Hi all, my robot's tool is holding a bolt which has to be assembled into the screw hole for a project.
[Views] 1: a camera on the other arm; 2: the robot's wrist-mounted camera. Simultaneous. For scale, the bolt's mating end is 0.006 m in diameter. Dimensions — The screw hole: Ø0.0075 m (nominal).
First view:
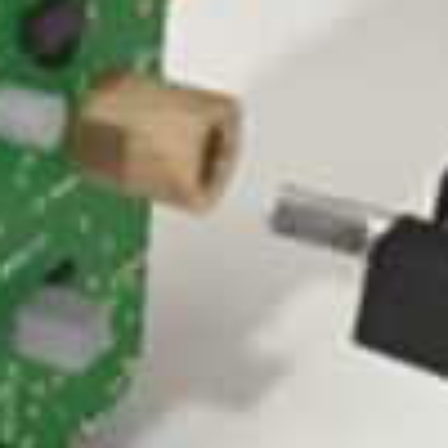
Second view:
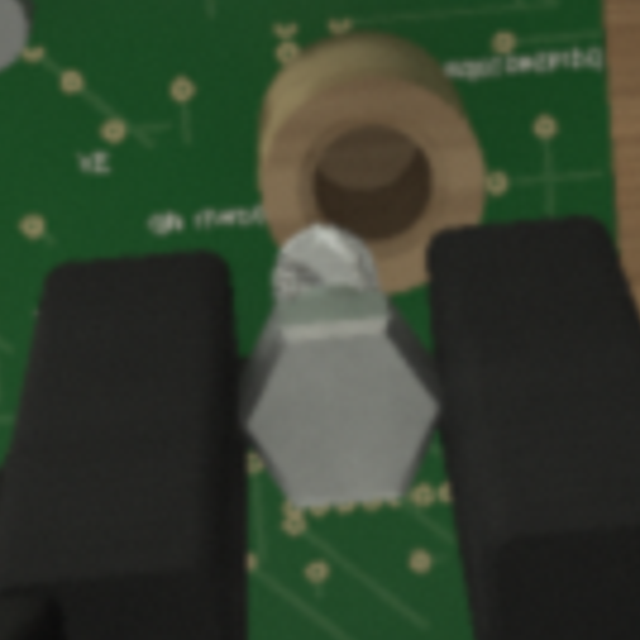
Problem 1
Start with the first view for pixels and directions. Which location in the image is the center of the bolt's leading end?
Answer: [277, 208]
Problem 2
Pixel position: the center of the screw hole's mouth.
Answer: [216, 155]
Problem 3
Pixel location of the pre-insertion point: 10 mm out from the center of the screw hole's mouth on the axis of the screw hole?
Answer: [298, 177]
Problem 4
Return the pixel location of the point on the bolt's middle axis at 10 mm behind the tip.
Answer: [361, 231]
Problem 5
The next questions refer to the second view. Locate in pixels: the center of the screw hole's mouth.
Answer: [373, 187]
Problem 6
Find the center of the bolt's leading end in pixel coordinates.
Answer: [325, 273]
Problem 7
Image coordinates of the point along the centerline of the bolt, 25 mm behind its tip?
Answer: [342, 416]
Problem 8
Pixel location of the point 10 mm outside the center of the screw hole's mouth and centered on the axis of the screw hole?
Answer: [382, 229]
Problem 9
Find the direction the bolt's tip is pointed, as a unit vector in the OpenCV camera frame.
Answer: [-0.08, -0.18, 0.98]
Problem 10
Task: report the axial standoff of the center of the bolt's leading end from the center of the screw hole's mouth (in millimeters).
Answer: 9.3 mm
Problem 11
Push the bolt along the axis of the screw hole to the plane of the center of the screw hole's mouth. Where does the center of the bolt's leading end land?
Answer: [320, 232]
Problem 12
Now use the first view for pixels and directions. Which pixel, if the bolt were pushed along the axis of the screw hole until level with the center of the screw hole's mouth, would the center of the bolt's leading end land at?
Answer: [201, 187]
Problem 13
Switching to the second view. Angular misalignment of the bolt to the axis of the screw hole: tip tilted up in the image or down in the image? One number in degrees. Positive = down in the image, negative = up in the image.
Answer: 0
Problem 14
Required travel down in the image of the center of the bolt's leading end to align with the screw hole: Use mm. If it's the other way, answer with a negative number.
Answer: -2.8
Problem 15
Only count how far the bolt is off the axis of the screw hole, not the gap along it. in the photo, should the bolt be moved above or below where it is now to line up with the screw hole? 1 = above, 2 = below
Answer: 1
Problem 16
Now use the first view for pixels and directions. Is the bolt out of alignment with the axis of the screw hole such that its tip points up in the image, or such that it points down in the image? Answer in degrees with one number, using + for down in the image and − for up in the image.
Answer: 0
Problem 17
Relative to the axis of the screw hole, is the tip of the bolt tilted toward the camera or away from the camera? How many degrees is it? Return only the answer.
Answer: 0°
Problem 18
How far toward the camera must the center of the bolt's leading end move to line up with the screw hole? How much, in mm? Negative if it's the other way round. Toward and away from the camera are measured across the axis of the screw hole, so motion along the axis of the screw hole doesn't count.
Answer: -2.0
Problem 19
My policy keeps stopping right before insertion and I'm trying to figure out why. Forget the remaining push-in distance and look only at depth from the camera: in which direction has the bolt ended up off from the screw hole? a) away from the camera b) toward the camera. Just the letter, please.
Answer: b
